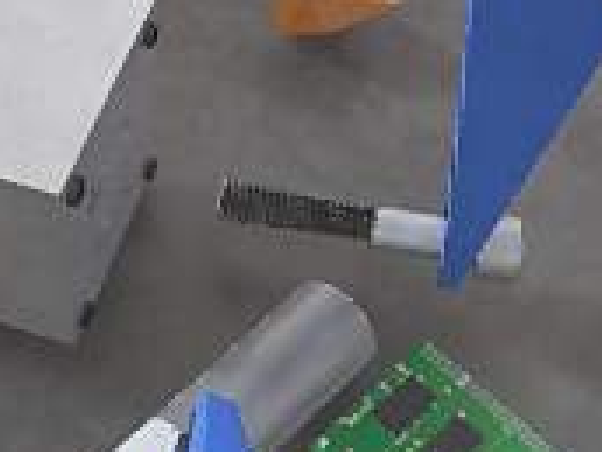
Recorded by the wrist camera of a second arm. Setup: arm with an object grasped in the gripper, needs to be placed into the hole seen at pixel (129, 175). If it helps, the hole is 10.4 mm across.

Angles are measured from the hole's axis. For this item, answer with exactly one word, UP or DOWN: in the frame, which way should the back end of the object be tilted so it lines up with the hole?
DOWN
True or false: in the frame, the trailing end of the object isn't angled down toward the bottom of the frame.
True
